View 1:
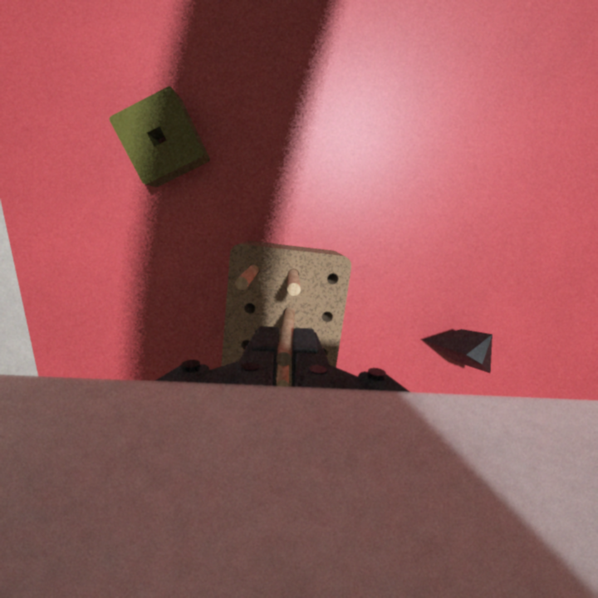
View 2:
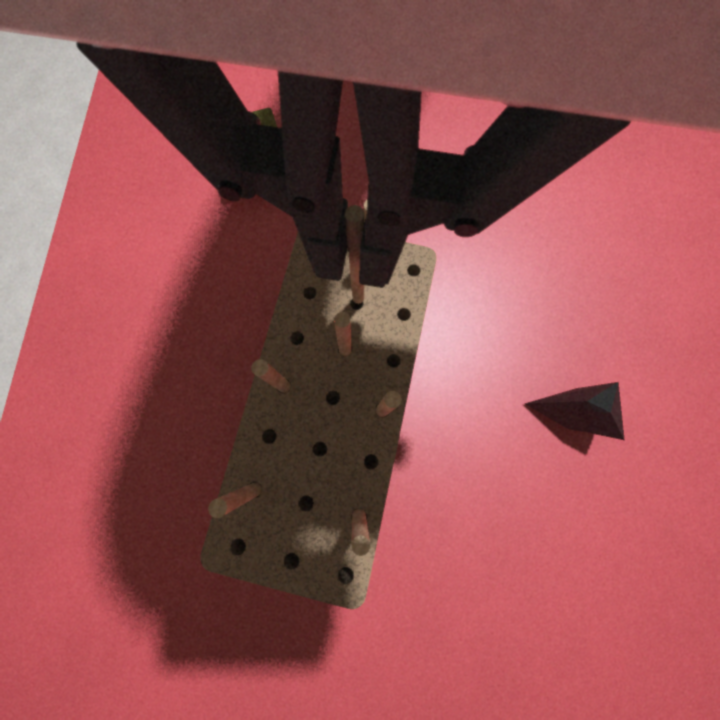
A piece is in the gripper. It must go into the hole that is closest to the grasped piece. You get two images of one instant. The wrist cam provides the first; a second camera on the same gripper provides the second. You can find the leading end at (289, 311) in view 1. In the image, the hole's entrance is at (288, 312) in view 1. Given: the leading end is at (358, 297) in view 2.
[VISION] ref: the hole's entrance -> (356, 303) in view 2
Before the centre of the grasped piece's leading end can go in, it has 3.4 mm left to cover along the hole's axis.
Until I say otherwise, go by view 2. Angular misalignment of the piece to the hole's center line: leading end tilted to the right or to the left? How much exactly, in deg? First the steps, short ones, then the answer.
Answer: Leading end at (358, 297)
50 mm back along its center line: (355, 229)
If it were straight, that would be at (360, 230)
The difference has a component of 5.4 px to the left
At about 3.71 px/mm, that's 5.4 / 3.71 = 1.5 mm
Its rear end leans asin(1.5 / 50) = 2° that way, so its leading end points to the right
So: 2 degrees right

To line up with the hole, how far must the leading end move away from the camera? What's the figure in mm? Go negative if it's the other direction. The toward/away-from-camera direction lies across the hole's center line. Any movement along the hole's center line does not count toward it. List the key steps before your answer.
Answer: View 2: leading end at (358, 297), hole at (356, 303)
View 1: leading end at (289, 311), hole at (288, 312)
Let g be the gap along the axis, d the offset away from view 2's camera, and s the offset to the right in view 2
s ≈ 0.7 mm
In view 2 it looks 2.4 mm out along the axis: 0.34 g + 0.94 d - 0.01 s = 2.4
In view 1 it looks -0.4 mm out along the axis: 0.26 g - 0.96 d - 0.12 s = -0.4
Solving: g = 3.5 mm, d = 1.3 mm
So: -1.3

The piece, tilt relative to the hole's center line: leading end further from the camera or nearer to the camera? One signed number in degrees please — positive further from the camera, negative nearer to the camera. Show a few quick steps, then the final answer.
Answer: If it were straight, the piece would be seen about 21° from end-on
It's seen about 21° from end-on
Its rear end leans 21 - 21 = 0°
So: 0
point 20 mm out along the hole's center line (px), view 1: (288, 324)
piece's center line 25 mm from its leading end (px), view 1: (287, 327)
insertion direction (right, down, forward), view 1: [-0.01, -0.20, 0.98]
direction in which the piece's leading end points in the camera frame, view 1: [0.02, -0.20, 0.98]
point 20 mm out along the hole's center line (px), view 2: (357, 283)
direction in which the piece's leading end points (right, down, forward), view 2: [0.03, 0.23, 0.97]
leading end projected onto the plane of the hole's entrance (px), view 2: (358, 300)
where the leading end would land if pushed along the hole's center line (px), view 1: (289, 310)
